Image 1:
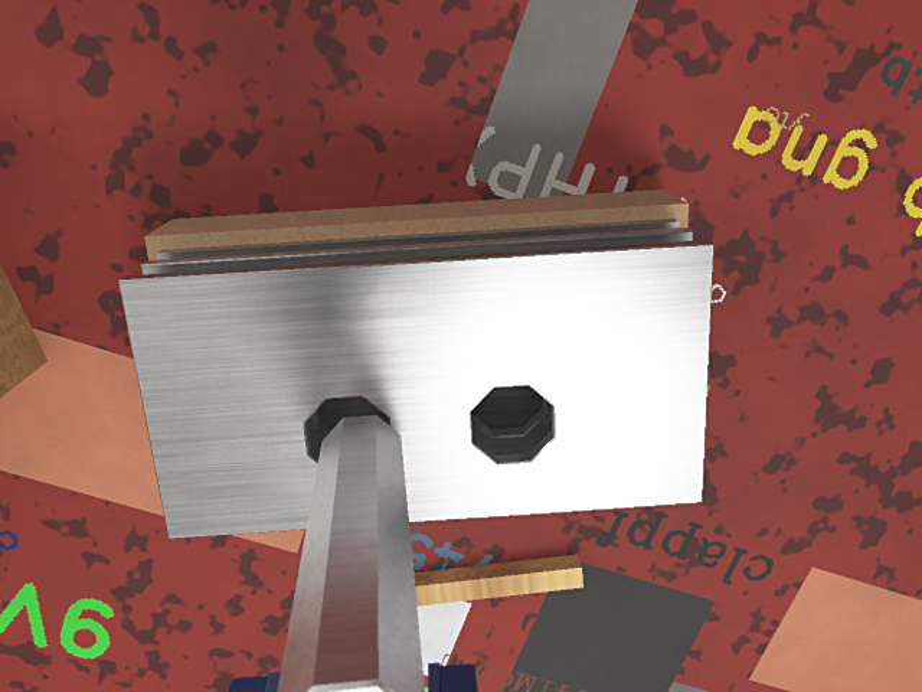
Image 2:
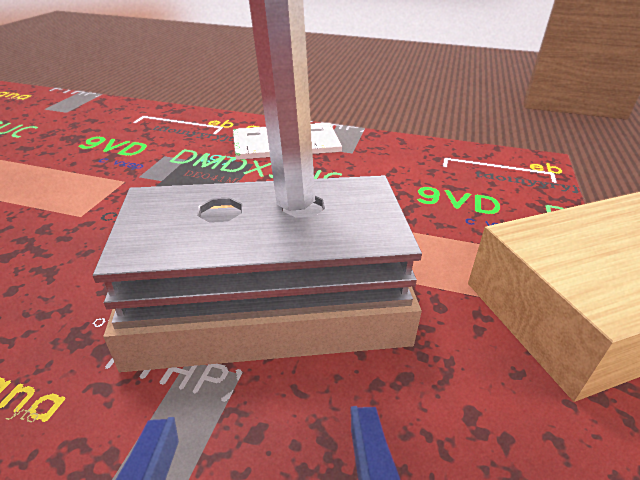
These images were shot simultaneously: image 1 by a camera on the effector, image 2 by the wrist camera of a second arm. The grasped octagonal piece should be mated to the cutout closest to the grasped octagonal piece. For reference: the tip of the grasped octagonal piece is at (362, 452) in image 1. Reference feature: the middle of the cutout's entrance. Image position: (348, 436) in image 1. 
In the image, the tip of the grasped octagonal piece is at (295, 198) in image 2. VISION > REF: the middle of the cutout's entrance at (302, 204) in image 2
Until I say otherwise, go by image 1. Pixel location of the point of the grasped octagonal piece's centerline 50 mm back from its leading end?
(359, 538)
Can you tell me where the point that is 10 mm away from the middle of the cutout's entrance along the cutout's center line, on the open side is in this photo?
(344, 453)
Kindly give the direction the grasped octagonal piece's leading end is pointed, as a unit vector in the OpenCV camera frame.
[-0.10, -0.23, 0.97]
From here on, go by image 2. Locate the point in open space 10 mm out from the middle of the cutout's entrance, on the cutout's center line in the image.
(302, 188)
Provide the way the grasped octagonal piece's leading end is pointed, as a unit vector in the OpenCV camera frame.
[0.04, 0.72, 0.69]
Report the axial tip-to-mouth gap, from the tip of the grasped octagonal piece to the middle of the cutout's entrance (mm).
1.3 mm
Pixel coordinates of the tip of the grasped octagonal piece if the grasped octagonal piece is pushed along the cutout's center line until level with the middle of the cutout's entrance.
(295, 200)
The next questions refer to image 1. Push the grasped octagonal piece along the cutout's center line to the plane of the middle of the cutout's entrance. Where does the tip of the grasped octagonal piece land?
(363, 450)
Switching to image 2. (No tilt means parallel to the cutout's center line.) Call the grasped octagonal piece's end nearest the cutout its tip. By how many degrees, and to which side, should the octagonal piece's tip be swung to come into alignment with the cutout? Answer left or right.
3 degrees, left
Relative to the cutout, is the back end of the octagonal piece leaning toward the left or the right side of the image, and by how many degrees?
Toward the left side, 3 degrees
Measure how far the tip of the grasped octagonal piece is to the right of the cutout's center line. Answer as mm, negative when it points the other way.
-3.9
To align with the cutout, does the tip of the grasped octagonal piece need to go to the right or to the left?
Right
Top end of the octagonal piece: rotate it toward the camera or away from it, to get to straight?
Away
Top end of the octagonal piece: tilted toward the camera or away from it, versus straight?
Toward
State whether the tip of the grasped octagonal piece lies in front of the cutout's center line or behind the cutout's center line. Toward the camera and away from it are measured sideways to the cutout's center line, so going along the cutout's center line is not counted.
Behind
